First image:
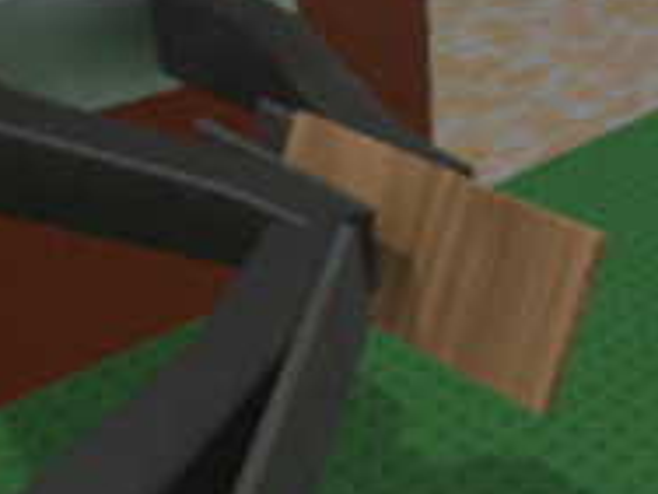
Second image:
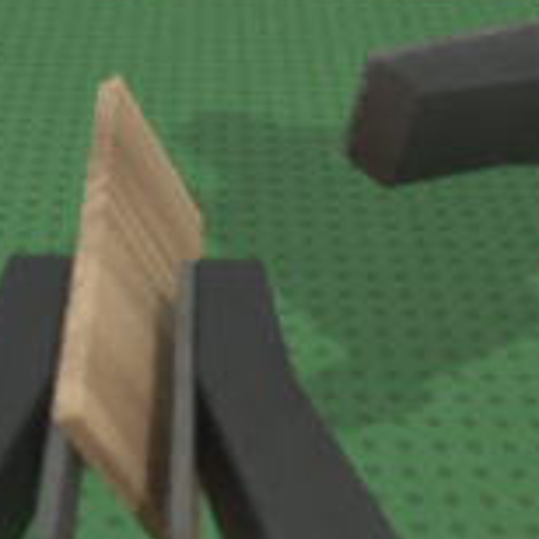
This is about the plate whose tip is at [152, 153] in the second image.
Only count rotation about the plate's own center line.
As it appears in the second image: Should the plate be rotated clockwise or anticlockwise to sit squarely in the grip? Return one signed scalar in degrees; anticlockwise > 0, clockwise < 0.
-27
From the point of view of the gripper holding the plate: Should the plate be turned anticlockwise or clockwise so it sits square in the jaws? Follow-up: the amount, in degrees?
Clockwise, 27°
